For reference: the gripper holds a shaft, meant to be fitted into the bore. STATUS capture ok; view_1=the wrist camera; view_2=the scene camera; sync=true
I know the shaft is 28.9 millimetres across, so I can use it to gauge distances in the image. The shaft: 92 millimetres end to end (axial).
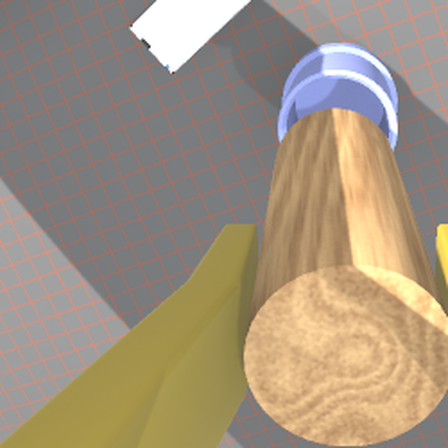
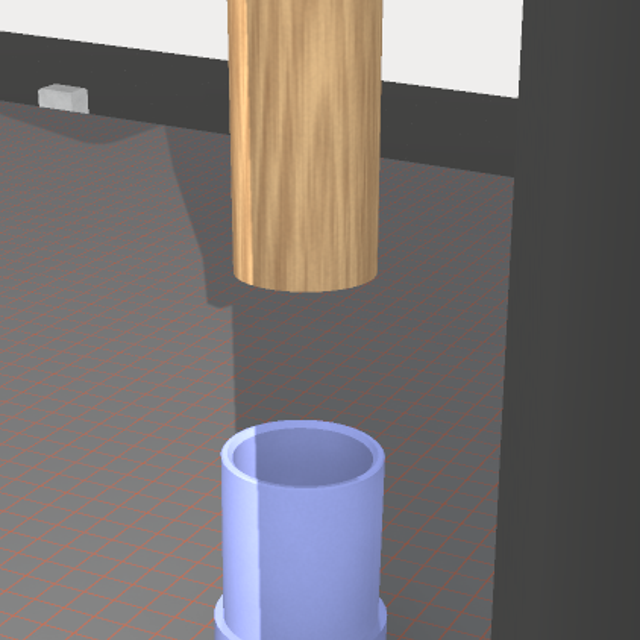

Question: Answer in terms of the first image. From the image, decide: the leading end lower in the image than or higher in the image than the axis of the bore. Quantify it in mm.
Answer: 0.0 mm
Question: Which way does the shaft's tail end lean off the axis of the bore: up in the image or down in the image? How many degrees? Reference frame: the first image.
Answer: down, 1°
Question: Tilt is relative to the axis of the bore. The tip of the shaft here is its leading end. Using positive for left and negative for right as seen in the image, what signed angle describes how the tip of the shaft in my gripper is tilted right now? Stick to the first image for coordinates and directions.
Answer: 2°
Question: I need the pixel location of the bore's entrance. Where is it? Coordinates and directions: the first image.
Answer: (337, 129)
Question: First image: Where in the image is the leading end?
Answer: (334, 166)
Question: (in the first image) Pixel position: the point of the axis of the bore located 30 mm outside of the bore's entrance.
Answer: (335, 156)
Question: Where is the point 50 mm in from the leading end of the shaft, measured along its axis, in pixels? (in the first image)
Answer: (341, 245)
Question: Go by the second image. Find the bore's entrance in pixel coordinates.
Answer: (303, 452)
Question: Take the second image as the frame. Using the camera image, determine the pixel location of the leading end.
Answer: (305, 270)
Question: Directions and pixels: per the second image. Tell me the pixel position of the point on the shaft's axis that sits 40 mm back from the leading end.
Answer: (305, 63)
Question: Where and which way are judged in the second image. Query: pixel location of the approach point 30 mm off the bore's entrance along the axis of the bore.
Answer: (304, 318)
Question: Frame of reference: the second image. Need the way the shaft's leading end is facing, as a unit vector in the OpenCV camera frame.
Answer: [-0.01, 0.89, 0.45]
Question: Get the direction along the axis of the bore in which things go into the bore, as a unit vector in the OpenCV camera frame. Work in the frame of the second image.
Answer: [-0.03, 0.87, 0.49]
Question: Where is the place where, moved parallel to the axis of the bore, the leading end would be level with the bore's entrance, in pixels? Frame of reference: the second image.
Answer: (302, 452)
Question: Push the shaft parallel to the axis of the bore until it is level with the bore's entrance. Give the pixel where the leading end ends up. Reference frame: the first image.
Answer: (337, 129)
